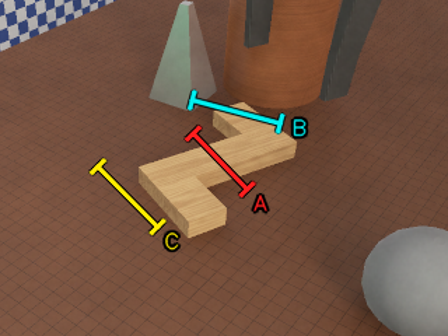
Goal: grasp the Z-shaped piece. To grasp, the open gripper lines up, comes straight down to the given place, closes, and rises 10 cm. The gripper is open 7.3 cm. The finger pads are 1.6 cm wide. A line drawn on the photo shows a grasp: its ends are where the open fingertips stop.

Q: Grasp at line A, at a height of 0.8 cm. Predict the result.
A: It's held firmly, and lifts cleanly.
